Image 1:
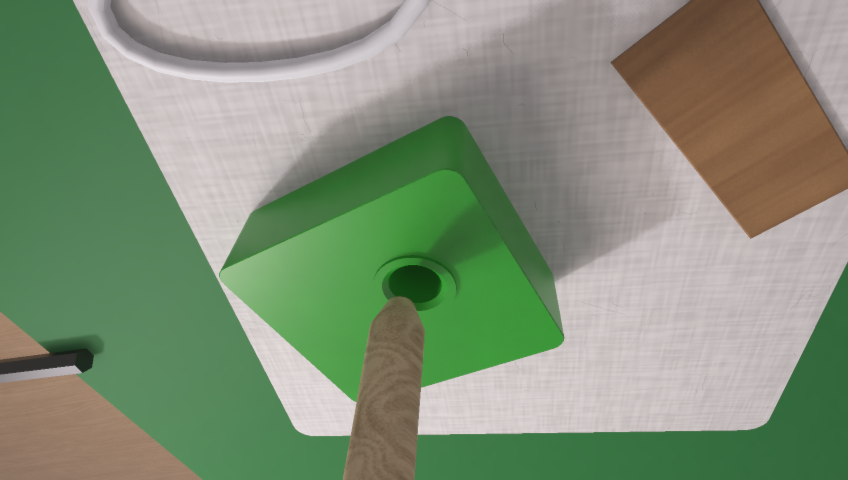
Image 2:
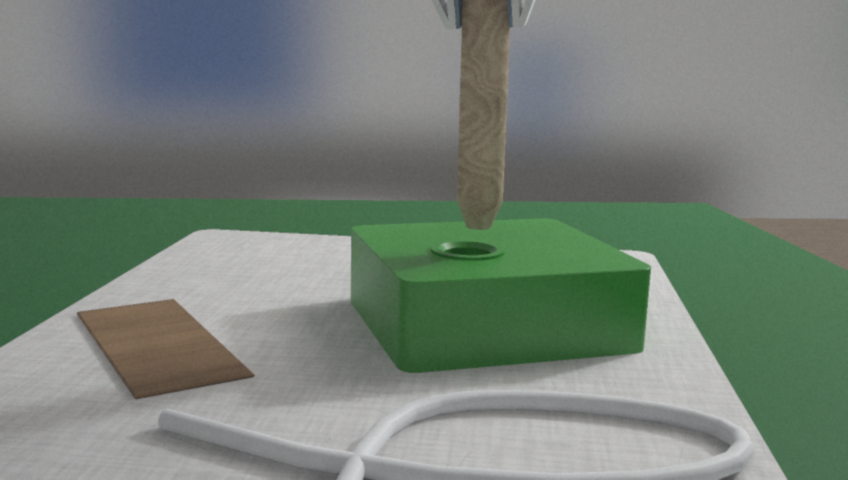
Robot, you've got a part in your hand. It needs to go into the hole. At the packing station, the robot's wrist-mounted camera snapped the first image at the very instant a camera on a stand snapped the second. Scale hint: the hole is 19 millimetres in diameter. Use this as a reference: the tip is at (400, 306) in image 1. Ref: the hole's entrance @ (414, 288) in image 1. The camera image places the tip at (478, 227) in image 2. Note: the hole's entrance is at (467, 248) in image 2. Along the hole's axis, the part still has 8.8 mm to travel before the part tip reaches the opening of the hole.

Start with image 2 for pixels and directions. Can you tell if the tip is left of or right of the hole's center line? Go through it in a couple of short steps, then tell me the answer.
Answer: Tip at (478, 227), hole at (467, 248)
Gap along the axis ≈ 8.8 mm
Pushed straight in, it lands at (477, 249)
Its miss has a component of 10.3 px right
Scale that way ≈ 2.55 px/mm
Offset = 10.3 / 2.55 = 4.0 mm
Answer: right
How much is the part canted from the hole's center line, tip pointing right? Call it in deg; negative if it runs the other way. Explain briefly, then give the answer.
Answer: Tip at (478, 227)
50 mm back along its center line: (483, 97)
If it were straight, that would be at (484, 97)
The difference has a component of 0.8 px left
At about 2.66 px/mm, that's 0.8 / 2.66 = 0.3 mm
Its back end leans asin(0.3 / 50) = 0° that way
Answer: 0
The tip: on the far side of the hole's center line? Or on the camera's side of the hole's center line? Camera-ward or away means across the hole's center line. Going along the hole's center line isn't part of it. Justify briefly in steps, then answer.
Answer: Image 2: tip at (478, 227), hole at (467, 248)
Image 1: tip at (400, 306), hole at (414, 288)
Let g be the gap along the axis, d the offset away from image 2's camera, and s the offset to the right in image 2
s ≈ 4.0 mm
In image 2 it looks 8.3 mm out along the axis: 0.97 g + 0.24 d = 8.3
In image 1 it looks 6.4 mm out along the axis: 0.71 g + 0.68 d + 0.18 s = 6.4
Solving: g = 8.8 mm, d = -0.8 mm
Answer: camera's side
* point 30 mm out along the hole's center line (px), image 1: (407, 358)
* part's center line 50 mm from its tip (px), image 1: (383, 446)
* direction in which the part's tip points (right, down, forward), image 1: [0.05, -0.63, 0.77]
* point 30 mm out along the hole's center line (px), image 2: (470, 172)
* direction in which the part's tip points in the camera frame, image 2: [-0.02, 0.97, 0.23]
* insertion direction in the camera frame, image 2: [-0.03, 0.97, 0.23]
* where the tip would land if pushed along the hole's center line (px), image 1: (402, 287)
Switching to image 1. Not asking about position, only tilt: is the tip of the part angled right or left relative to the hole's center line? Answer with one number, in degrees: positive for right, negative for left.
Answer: 0
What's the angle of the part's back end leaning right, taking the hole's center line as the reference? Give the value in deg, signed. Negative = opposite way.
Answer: 0
